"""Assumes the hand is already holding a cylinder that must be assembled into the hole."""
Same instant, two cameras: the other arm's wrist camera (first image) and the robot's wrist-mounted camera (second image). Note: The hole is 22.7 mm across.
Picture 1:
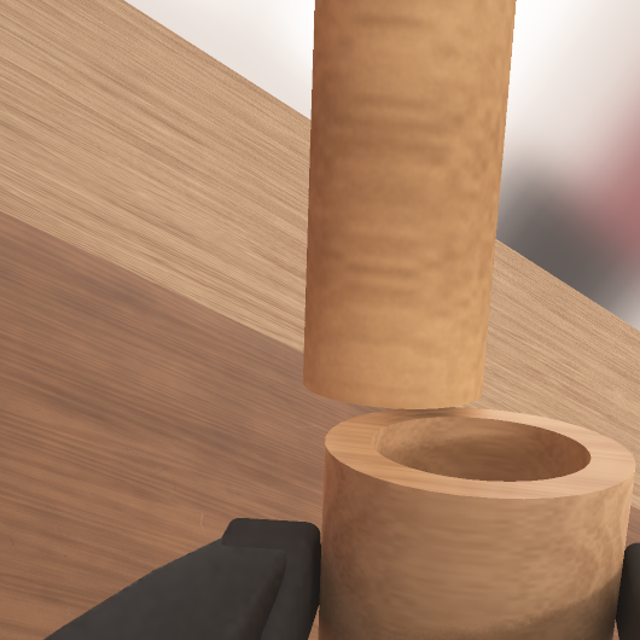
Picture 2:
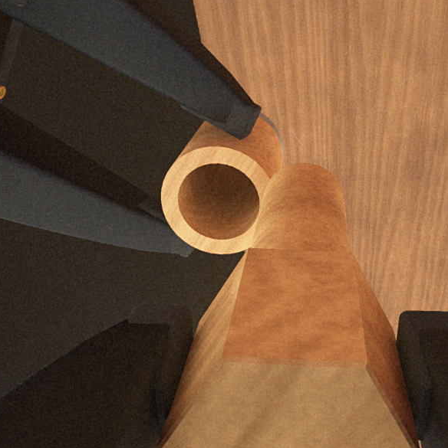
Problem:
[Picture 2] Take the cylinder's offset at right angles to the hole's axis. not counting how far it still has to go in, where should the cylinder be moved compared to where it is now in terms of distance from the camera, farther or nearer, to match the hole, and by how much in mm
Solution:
farther, 6.0 mm

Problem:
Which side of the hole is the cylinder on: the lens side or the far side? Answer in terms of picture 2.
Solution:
the lens side

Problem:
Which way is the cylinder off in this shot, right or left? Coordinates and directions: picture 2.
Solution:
It's off to the right.

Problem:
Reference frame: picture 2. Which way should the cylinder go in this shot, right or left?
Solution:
It should go left.
